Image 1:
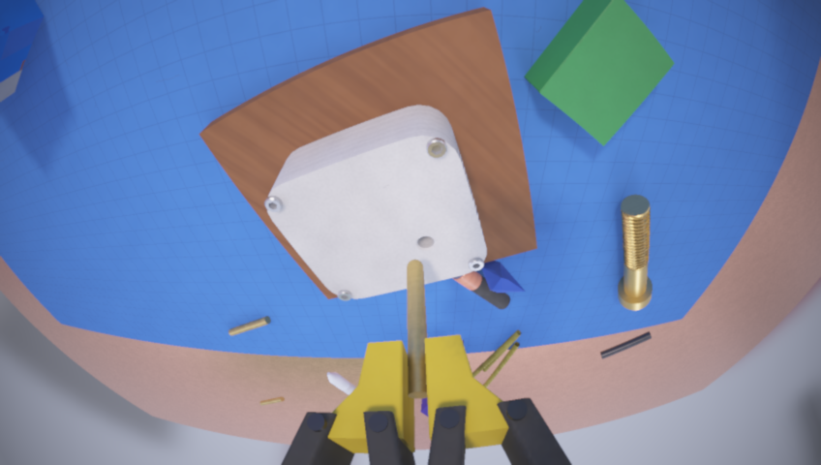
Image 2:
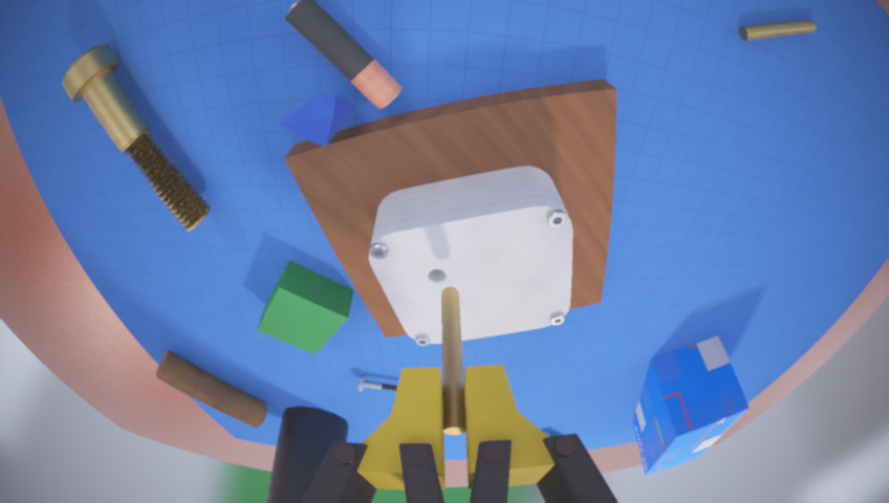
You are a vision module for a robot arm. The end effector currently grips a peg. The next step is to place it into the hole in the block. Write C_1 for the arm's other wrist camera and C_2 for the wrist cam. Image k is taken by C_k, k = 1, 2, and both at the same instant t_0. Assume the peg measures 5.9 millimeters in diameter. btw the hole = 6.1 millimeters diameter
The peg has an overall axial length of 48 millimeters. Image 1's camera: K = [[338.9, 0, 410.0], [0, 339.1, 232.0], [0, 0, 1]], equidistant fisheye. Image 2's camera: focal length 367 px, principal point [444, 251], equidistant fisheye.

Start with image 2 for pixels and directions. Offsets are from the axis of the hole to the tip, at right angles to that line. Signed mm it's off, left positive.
-4 mm
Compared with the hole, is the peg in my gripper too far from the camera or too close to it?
It's too close to the camera.
